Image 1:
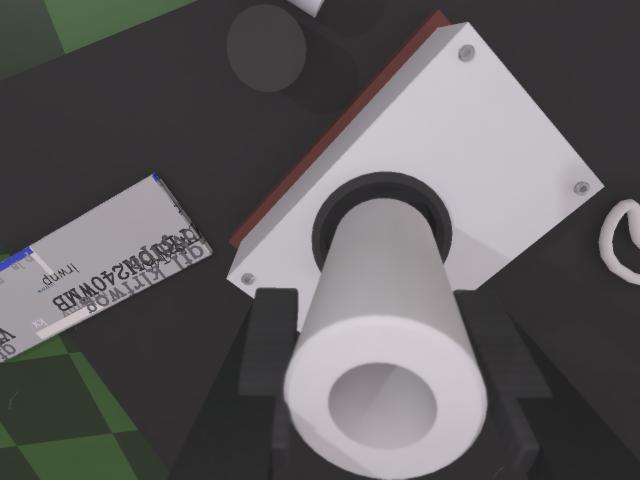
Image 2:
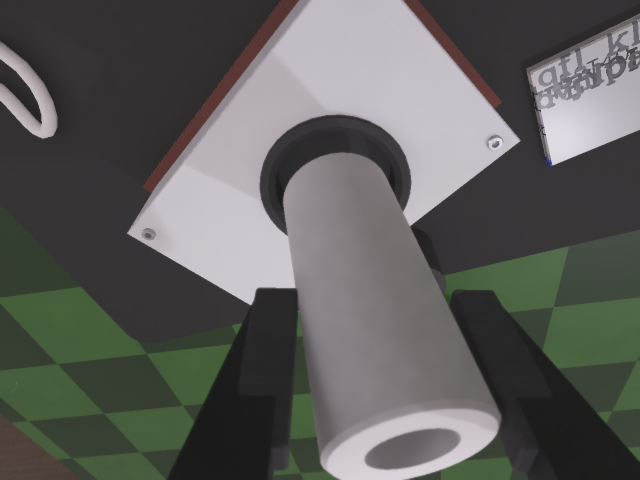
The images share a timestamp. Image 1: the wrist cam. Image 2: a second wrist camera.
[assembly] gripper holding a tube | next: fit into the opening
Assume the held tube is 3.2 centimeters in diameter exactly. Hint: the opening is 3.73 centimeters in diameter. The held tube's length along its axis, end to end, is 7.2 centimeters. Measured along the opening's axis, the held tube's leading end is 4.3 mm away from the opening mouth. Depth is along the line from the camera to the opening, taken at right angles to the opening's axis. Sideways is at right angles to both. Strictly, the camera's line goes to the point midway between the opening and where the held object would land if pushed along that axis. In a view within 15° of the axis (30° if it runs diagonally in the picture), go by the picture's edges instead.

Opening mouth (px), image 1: [381, 241]
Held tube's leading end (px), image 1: [382, 246]
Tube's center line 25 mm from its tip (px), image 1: [382, 279]
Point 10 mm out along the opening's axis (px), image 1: [386, 255]
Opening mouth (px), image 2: [335, 191]
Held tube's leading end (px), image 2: [336, 199]
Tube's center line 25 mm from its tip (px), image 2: [354, 257]
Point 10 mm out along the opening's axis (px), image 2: [336, 209]
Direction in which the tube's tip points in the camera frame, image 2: [-0.15, -0.67, 0.73]
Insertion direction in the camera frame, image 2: [0.00, -0.62, 0.79]
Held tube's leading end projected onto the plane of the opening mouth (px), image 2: [335, 192]
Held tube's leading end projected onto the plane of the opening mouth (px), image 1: [381, 241]

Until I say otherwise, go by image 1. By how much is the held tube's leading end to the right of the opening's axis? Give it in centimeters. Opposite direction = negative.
-0.01

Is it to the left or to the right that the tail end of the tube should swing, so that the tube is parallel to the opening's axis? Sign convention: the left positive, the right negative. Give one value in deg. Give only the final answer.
-6

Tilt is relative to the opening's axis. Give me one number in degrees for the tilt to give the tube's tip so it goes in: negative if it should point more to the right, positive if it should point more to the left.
+6°

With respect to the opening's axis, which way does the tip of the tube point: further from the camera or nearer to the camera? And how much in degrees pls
Further, 8°

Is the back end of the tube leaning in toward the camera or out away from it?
toward

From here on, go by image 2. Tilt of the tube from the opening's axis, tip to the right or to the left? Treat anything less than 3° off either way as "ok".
Left

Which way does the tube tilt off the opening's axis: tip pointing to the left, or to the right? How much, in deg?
Left, 8°
